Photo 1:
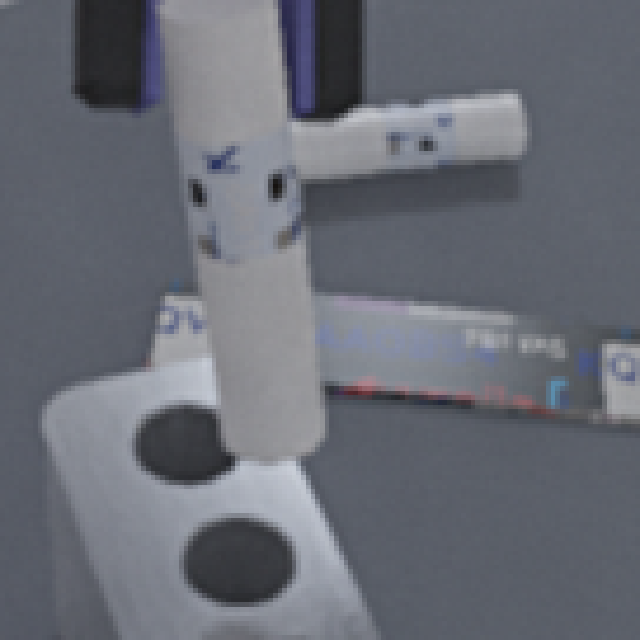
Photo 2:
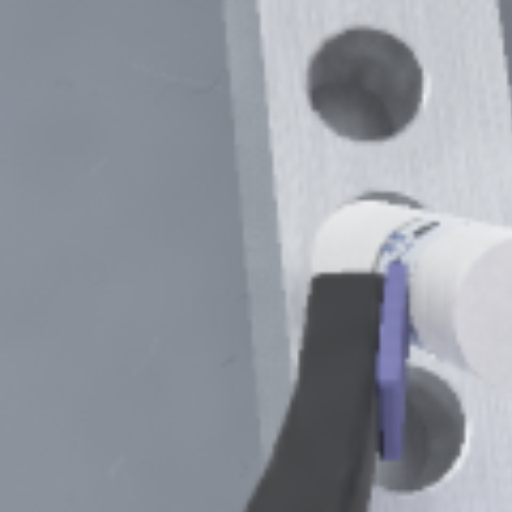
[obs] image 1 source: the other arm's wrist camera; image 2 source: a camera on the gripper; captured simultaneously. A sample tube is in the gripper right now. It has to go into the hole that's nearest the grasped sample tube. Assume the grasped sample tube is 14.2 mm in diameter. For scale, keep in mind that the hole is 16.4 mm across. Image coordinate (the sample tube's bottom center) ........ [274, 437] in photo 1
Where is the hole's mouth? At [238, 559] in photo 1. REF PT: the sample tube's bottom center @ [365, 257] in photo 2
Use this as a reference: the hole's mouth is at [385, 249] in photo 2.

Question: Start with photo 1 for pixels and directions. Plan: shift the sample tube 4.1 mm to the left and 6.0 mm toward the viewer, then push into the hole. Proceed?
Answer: Not yet. Tilt the sample tube's rear end 9.1° to the right and 12.5° toward the viewer, pivoting on its bottom. Then make that move, and slide it straight in.

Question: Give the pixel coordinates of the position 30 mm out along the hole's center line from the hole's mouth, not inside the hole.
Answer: [245, 417]

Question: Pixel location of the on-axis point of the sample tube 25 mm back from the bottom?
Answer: [253, 281]

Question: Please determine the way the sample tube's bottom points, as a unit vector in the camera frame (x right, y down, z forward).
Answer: [0.12, 0.82, 0.57]

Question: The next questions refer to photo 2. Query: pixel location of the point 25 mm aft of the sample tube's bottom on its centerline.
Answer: [417, 275]

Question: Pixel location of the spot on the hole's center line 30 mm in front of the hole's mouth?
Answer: [423, 204]

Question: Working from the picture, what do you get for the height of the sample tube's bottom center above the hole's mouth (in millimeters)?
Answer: 19.7

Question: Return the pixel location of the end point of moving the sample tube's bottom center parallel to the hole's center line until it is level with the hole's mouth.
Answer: [345, 283]

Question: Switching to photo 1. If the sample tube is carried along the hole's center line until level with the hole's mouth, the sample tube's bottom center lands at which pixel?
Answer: [268, 528]
